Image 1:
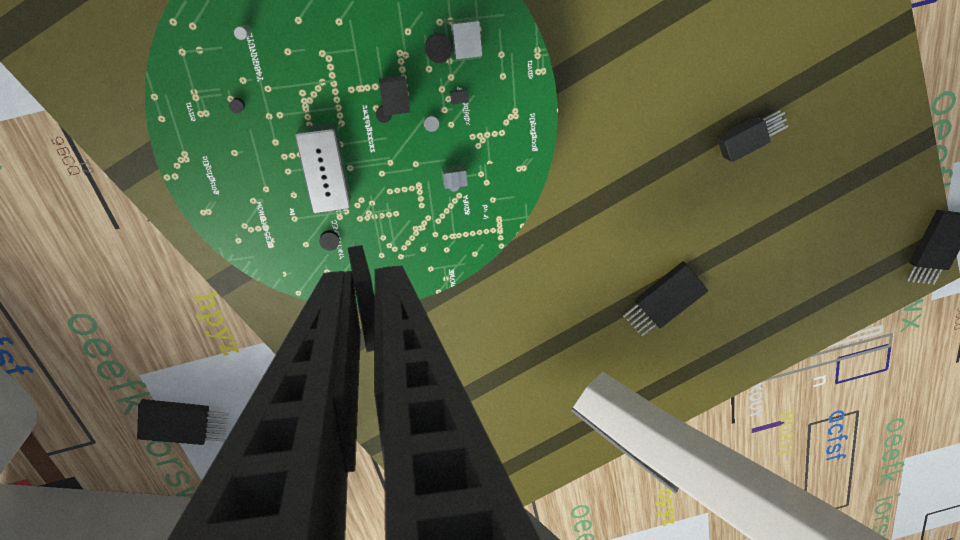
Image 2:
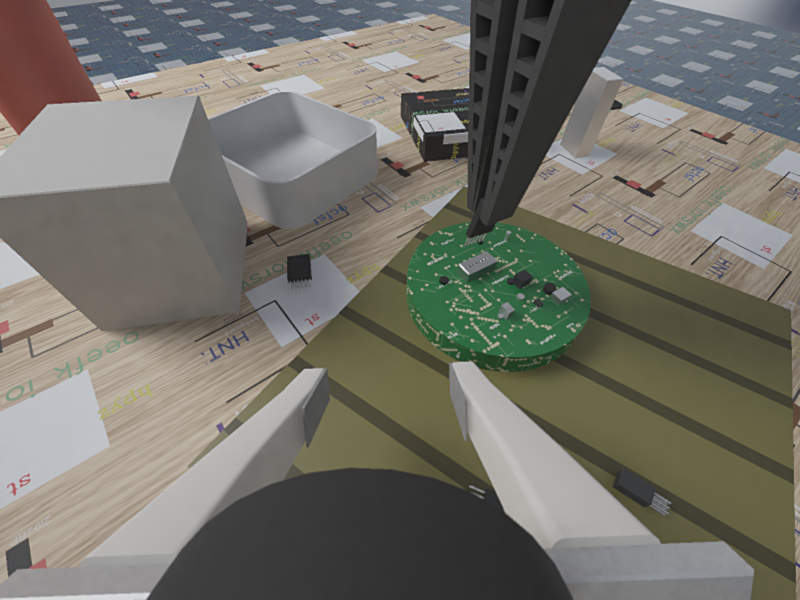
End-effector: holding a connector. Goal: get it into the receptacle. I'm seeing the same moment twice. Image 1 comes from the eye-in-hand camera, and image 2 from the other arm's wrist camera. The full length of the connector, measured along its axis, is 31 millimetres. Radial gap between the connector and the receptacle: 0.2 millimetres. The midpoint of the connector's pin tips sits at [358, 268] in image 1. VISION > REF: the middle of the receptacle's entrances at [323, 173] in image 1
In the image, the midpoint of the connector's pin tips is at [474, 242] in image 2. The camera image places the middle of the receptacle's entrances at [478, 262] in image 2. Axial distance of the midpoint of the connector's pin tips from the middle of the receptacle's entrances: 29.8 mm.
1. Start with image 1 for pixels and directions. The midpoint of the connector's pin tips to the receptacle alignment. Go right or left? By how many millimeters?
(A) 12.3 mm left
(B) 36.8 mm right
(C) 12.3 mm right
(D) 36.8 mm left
A
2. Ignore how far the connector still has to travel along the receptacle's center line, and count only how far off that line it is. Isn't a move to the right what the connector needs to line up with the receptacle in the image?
No
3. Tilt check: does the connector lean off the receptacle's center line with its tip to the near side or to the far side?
Far side
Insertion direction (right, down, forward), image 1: [-0.14, -0.44, 0.89]
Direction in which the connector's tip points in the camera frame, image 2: [-0.18, 0.59, 0.78]
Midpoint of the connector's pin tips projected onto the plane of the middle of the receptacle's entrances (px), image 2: [465, 279]
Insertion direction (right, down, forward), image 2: [-0.02, 0.63, 0.78]
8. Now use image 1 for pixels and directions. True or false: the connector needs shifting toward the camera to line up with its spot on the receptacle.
True
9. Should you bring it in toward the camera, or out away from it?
In toward the camera
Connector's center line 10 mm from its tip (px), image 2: [480, 229]
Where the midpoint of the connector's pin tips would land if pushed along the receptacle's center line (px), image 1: [360, 222]
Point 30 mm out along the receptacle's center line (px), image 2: [488, 225]
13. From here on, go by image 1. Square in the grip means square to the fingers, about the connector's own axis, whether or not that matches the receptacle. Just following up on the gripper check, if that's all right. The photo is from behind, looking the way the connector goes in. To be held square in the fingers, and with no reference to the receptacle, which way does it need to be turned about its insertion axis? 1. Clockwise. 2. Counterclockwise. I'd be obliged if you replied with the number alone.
1
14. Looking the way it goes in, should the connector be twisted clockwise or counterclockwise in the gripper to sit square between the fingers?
It should be twisted clockwise in the gripper.
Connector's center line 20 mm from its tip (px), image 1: [364, 296]
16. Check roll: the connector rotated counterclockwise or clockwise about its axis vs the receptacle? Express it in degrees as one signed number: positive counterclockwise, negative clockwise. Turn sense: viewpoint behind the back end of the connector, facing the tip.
-1
